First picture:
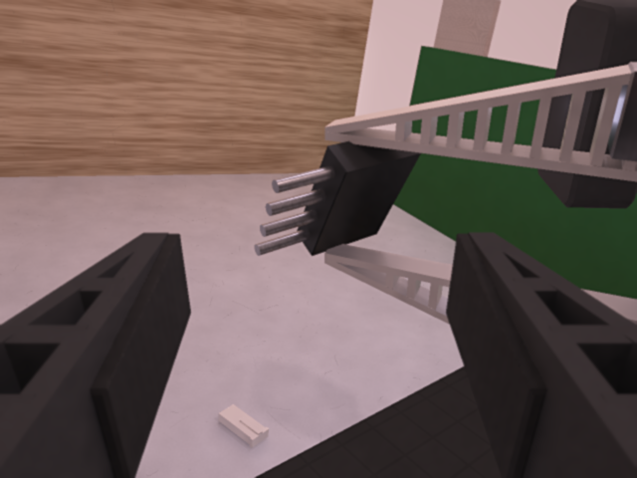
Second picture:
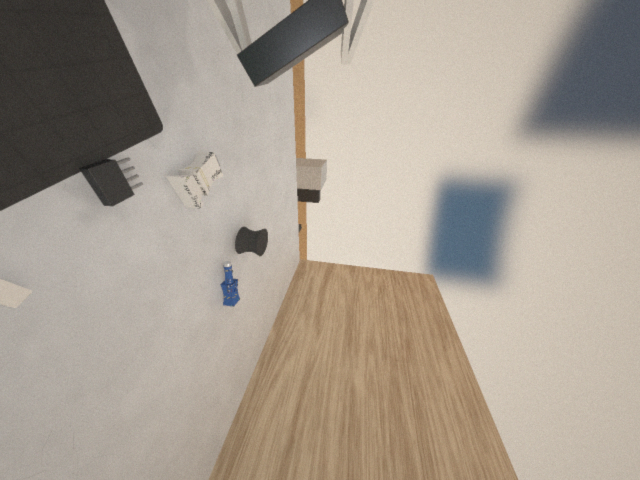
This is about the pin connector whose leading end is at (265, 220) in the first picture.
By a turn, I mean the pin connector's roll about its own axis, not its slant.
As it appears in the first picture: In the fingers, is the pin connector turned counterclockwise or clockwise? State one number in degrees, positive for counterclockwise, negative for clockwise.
-27

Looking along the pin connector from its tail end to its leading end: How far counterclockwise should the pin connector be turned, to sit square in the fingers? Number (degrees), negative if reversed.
-27

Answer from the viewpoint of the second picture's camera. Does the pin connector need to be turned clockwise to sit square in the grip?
yes
